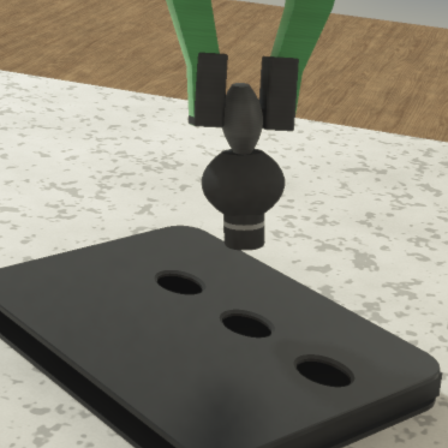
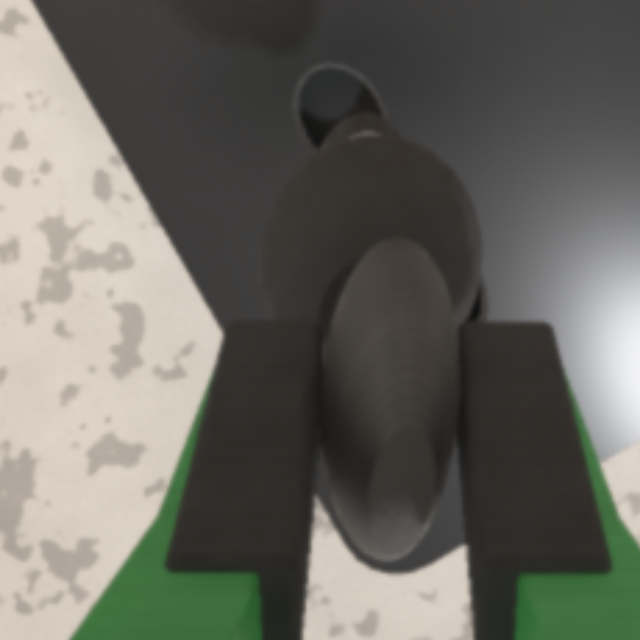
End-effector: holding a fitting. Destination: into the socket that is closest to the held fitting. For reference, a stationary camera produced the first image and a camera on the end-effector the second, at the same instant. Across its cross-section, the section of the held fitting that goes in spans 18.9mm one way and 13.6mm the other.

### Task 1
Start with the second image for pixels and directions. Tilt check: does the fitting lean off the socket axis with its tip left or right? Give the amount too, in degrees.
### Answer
Left, 4 deg
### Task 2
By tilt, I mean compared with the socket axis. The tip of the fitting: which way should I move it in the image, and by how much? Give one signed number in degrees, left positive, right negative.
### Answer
-4°
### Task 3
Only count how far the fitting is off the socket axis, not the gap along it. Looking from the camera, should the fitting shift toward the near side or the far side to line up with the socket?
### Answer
Far side
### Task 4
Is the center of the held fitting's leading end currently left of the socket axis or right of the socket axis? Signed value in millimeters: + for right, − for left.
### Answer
3
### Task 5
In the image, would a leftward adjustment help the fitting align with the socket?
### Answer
Yes
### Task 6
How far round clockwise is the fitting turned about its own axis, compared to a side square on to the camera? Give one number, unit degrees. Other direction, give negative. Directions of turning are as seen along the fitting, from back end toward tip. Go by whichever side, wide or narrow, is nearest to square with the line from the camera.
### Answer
12
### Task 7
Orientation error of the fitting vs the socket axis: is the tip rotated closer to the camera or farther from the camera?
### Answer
Closer
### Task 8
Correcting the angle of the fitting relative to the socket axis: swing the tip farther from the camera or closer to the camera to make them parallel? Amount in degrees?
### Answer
Farther, 11 deg
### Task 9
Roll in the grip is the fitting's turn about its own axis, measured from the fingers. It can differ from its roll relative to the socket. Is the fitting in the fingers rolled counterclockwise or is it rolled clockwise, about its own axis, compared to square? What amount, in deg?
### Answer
Clockwise, 6 deg
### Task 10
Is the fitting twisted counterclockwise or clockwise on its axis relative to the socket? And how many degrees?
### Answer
Clockwise, 34 deg
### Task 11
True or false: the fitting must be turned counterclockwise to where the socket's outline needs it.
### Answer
True
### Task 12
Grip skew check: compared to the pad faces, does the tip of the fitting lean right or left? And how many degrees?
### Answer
Left, 6 deg
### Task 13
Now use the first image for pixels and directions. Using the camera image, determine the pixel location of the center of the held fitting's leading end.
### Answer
(244, 244)
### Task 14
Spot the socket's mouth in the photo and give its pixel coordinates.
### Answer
(247, 323)
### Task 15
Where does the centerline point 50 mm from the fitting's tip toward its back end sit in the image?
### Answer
(240, 94)
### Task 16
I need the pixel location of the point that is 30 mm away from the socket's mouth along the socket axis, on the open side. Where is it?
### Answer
(254, 242)
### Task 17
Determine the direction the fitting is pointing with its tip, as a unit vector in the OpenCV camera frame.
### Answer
[0.03, 0.99, 0.13]
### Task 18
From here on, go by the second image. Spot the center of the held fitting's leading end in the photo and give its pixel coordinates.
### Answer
(360, 168)
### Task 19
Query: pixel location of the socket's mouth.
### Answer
(341, 119)
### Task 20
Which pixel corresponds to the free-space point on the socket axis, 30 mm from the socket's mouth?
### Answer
(337, 175)
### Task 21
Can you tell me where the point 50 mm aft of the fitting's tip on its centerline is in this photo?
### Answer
(397, 460)
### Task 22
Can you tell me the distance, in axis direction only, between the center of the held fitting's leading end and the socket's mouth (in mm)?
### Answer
30 mm
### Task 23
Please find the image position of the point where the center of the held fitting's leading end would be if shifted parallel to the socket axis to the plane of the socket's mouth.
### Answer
(360, 114)
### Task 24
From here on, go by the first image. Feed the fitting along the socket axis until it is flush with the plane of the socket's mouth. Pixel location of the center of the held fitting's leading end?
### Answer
(237, 324)
